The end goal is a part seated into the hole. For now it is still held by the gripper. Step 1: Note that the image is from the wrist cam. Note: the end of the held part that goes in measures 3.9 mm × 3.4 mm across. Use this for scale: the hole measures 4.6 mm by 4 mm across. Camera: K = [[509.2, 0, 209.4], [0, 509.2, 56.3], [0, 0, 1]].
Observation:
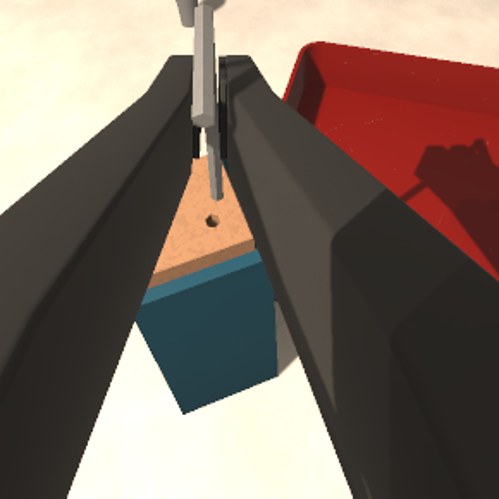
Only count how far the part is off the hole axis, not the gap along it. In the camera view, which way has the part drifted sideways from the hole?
To the right
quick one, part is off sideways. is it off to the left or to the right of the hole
to the right
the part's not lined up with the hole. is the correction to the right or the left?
to the left
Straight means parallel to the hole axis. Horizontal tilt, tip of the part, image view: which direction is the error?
Left
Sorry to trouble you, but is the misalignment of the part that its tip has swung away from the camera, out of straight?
Yes
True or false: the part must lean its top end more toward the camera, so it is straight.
False
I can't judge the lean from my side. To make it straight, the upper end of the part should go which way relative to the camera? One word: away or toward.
away
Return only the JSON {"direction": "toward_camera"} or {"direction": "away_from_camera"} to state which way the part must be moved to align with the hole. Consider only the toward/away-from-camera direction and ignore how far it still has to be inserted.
{"direction": "toward_camera"}
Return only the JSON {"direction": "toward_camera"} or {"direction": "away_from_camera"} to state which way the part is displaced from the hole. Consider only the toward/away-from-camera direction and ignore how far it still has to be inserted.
{"direction": "away_from_camera"}
